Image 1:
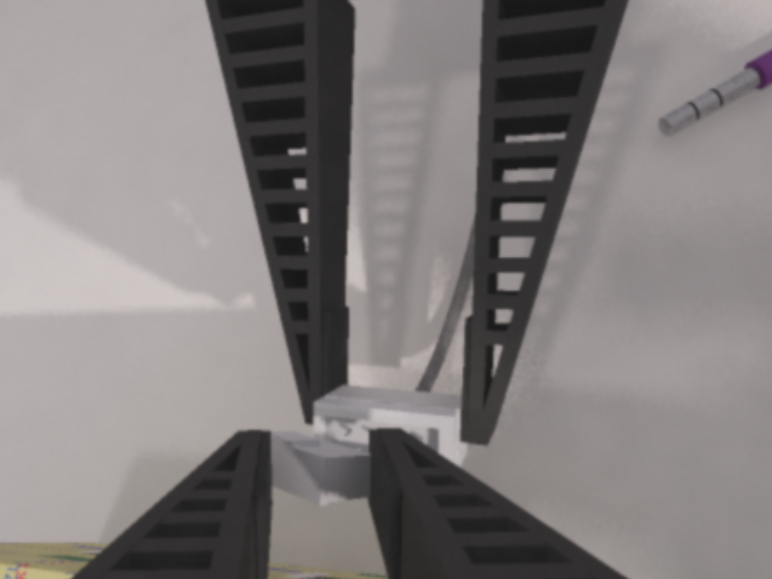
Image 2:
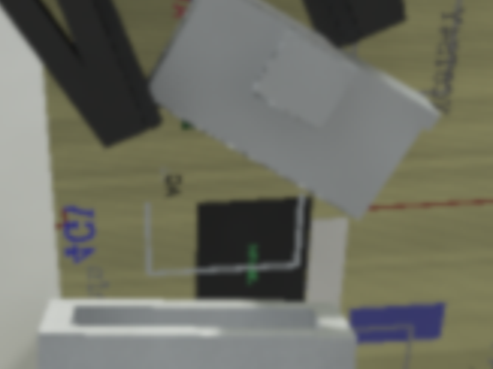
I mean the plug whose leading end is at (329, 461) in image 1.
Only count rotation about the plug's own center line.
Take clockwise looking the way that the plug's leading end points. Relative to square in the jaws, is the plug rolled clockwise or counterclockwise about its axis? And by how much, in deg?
clockwise, 10 degrees
